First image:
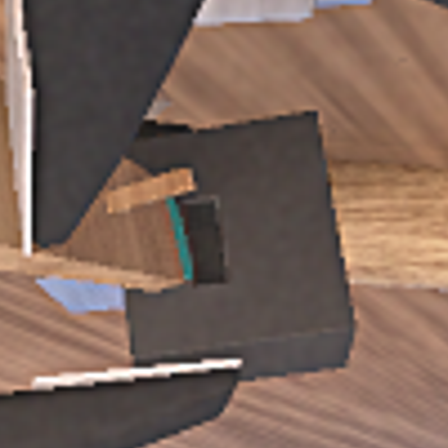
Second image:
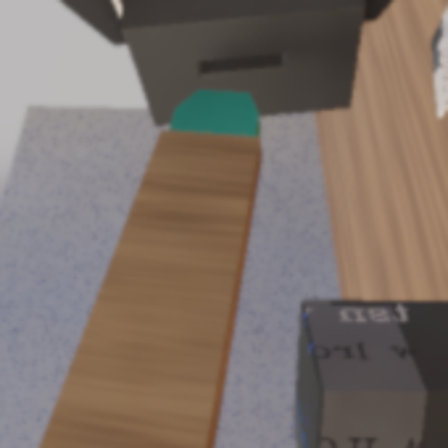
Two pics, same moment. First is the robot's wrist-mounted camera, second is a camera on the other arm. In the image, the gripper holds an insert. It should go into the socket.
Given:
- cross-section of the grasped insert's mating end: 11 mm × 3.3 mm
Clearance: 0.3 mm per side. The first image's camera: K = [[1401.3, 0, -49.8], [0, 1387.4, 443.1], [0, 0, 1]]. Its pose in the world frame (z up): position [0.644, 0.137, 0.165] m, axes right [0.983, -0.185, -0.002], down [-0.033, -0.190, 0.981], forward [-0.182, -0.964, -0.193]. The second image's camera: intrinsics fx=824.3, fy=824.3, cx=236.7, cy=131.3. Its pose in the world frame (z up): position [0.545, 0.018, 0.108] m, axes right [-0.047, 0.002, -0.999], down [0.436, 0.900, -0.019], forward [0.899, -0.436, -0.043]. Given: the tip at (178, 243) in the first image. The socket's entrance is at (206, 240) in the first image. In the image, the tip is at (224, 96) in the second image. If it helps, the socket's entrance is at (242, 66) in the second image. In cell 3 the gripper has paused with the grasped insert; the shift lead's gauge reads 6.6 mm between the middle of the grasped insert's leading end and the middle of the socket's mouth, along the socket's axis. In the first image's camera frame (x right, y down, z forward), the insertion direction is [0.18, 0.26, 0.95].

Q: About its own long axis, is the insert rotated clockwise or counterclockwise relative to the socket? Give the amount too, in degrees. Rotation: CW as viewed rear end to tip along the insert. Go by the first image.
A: 3° counterclockwise
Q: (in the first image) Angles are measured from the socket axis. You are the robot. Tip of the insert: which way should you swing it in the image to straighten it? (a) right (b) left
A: b
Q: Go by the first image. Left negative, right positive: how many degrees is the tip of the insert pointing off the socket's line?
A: 15°
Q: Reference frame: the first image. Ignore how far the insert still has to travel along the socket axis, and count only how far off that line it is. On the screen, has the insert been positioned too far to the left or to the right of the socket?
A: It has been positioned too far to the left.
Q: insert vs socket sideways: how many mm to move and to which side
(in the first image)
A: 3.5 mm, right
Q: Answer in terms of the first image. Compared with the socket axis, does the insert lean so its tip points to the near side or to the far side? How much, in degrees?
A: 16° to the far side
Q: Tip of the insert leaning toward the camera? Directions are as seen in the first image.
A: No
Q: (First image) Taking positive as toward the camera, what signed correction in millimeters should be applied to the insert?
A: -2.9 mm
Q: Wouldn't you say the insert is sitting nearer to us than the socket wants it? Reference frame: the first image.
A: Yes
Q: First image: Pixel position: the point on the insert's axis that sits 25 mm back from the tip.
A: (114, 219)
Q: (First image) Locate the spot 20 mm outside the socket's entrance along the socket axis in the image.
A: (204, 173)
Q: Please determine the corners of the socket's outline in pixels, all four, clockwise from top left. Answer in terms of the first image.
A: (185, 203), (214, 198), (227, 279), (197, 283)
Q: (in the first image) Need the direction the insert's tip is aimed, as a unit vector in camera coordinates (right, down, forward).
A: [0.43, -0.02, 0.90]
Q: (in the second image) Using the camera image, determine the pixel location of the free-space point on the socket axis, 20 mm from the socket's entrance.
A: (253, 198)
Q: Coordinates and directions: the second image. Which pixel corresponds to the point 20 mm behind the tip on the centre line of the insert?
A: (192, 217)
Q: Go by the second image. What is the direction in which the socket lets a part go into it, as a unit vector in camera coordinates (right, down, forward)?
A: [-0.07, -0.90, 0.43]
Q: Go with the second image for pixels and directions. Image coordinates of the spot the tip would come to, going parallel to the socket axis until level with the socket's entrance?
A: (221, 54)
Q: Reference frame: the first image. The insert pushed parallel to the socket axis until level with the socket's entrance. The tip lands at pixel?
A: (180, 263)
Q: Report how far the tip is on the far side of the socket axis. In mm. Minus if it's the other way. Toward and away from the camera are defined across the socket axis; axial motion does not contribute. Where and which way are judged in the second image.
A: -3.7
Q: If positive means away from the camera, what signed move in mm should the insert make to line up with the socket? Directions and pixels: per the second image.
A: +3.7 mm
